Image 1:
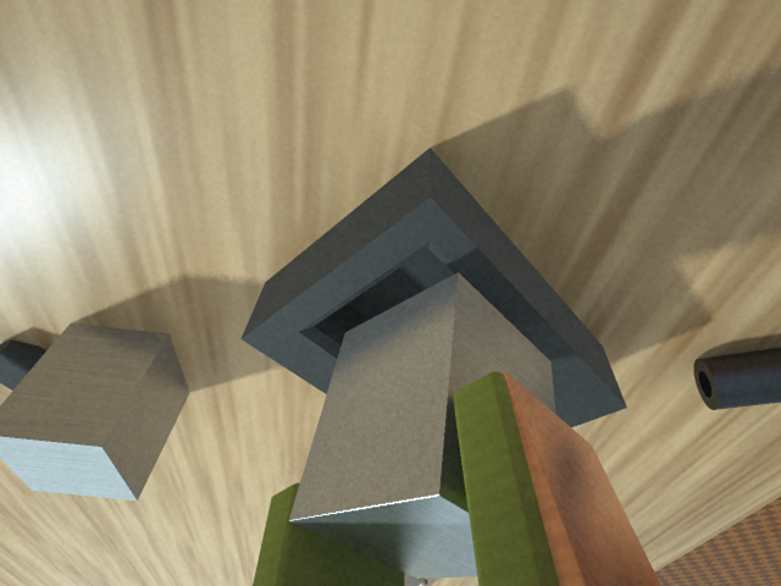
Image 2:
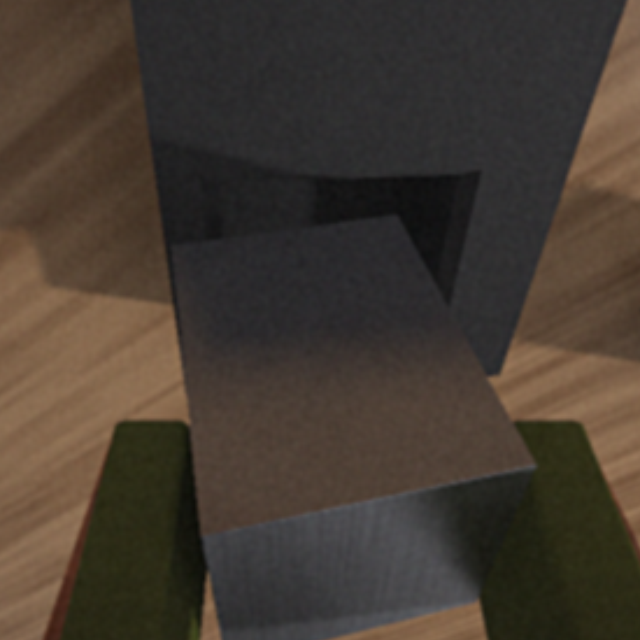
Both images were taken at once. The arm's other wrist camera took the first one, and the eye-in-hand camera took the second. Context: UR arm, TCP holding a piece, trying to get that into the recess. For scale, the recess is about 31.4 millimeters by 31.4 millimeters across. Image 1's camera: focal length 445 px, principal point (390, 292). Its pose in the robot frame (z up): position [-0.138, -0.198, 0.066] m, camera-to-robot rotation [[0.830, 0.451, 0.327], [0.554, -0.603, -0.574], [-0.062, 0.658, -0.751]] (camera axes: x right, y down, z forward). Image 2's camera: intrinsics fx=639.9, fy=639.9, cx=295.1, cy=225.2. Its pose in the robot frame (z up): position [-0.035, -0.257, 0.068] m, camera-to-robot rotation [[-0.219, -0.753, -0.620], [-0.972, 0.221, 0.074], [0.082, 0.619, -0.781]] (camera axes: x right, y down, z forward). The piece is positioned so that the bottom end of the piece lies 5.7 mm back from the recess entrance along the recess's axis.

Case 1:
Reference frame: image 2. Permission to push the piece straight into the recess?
Not yet. Swing the piece's tail end 8° left, pivoting on its leading end. Shift the piece 7.1 mm right. Then push it straight in.

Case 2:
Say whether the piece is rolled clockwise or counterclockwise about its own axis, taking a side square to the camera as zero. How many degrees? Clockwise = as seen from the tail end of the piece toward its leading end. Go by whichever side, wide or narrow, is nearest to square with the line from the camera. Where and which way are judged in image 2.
clockwise, 11°
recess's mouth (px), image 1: (417, 340)
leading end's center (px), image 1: (445, 346)
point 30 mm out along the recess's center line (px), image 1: (414, 481)
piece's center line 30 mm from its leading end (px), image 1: (429, 510)
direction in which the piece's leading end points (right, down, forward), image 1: [0.16, -0.71, 0.68]
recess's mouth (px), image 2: (335, 278)
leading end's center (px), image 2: (288, 309)
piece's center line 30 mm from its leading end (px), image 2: (350, 527)
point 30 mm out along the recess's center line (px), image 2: (372, 473)
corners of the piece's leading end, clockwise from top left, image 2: (171, 245), (396, 214), (378, 359), (194, 391)
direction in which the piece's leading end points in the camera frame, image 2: [-0.21, -0.61, 0.76]
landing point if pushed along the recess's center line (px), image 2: (285, 280)
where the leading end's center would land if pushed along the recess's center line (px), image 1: (444, 325)

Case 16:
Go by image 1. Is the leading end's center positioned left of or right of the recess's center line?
right

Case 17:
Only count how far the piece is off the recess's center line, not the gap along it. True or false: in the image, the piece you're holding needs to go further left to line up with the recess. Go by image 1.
True
